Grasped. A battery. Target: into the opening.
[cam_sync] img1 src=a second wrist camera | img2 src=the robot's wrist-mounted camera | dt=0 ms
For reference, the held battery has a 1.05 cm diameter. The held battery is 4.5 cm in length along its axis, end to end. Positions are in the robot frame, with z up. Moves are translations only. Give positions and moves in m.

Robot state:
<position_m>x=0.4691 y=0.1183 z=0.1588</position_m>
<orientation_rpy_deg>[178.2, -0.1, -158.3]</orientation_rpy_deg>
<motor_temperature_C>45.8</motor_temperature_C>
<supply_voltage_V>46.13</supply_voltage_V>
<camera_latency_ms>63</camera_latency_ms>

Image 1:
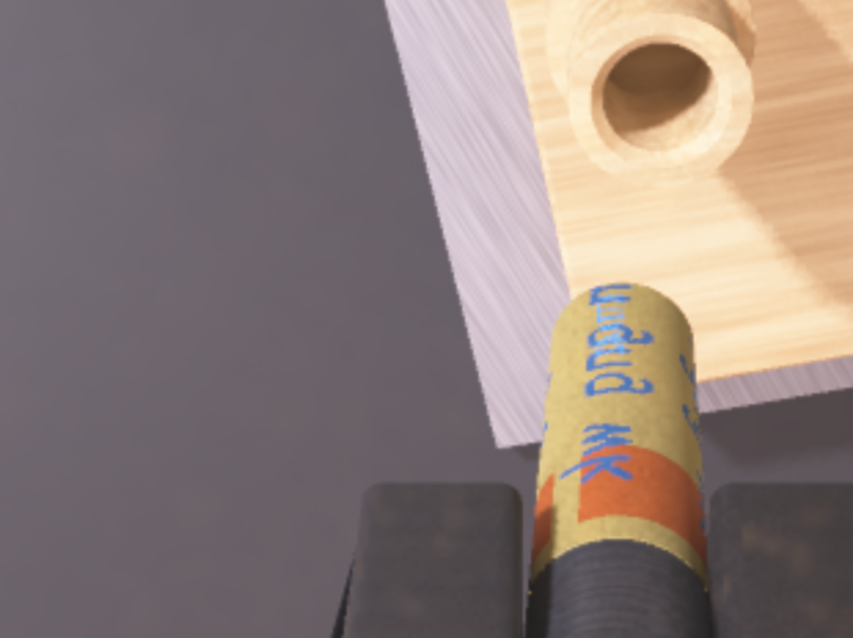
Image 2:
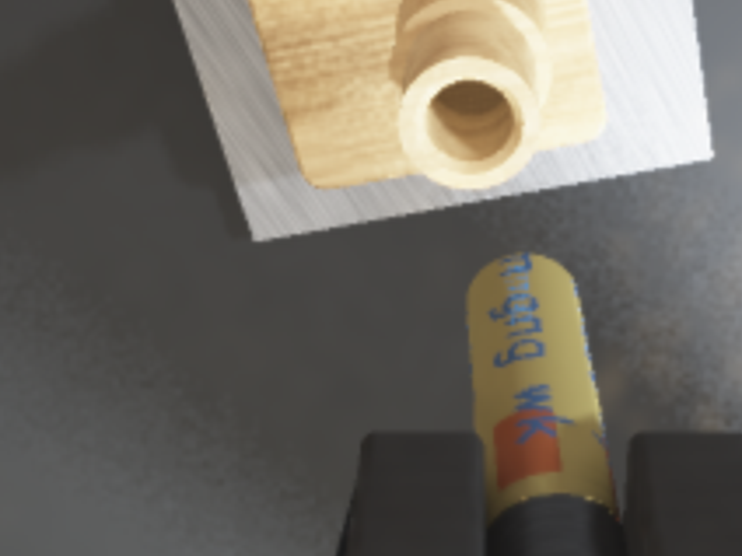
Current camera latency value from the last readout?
63 ms
